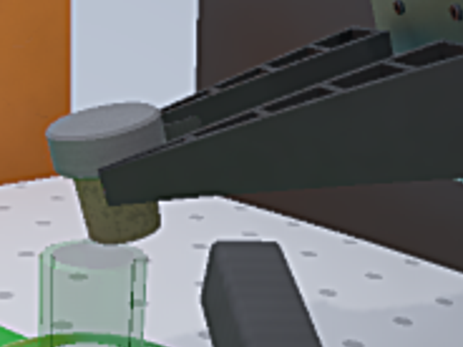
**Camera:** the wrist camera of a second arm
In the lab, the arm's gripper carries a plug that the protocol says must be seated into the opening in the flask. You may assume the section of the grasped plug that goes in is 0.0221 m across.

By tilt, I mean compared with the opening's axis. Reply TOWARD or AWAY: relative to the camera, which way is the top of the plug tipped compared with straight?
TOWARD
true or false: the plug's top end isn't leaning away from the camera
true
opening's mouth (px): (93, 255)
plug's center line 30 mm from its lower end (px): (103, 126)
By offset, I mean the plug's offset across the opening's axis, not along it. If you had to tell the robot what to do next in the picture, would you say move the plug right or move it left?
I'd say move it left.
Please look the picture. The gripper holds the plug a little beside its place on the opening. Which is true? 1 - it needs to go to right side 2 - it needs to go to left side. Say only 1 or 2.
2
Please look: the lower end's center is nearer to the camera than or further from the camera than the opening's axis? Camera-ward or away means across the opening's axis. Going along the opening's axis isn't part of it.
further
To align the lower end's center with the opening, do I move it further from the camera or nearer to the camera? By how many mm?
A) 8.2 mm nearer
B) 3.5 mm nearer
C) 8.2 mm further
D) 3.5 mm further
A
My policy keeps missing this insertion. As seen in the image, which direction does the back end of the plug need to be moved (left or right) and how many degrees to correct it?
Right, 12 degrees
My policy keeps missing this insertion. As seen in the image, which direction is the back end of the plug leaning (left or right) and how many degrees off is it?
Left, 12 degrees
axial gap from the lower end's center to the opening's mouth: 5.4 mm
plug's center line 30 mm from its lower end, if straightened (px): (127, 122)
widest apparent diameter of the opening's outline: 83 px
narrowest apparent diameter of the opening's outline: 26 px
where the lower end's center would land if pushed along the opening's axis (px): (124, 247)
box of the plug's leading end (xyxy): [88, 213, 161, 244]
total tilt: 14 degrees
